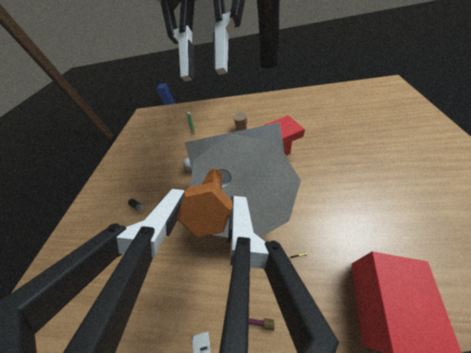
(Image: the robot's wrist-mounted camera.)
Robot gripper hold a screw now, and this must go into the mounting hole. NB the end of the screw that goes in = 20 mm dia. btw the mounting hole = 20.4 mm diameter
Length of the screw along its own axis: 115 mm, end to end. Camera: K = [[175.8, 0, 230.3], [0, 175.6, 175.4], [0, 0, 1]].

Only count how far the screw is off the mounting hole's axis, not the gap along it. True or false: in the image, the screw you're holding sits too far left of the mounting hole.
True

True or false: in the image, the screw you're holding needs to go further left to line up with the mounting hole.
False

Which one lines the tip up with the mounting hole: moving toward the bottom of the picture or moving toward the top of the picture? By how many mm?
3.1 mm down

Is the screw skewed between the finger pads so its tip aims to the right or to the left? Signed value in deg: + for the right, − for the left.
-2
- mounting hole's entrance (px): [222, 178]
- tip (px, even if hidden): [214, 176]
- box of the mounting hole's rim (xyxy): [214, 170, 230, 185]
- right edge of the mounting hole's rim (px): [230, 178]
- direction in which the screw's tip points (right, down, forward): [-0.03, -0.21, 0.98]
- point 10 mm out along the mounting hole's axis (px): [221, 180]

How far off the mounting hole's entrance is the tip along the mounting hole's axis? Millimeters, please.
Can't tell exactly from nearly end-on: probably 0 to 21 mm. A side view would help.
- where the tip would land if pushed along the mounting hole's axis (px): [214, 175]
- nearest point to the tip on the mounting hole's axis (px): [222, 178]
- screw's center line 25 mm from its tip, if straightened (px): [212, 181]
